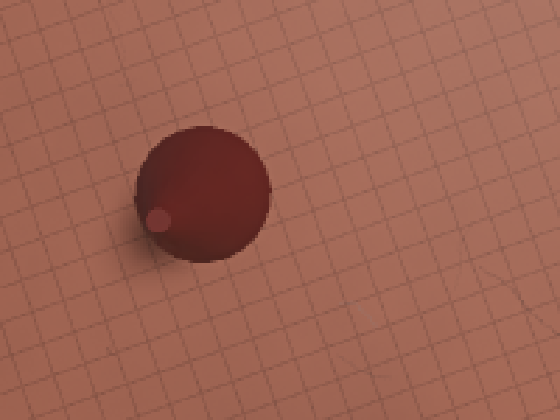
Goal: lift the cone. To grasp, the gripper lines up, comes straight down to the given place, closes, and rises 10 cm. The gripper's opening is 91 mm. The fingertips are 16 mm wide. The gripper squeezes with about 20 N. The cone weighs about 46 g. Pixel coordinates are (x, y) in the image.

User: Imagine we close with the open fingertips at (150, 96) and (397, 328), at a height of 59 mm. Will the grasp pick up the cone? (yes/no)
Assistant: no
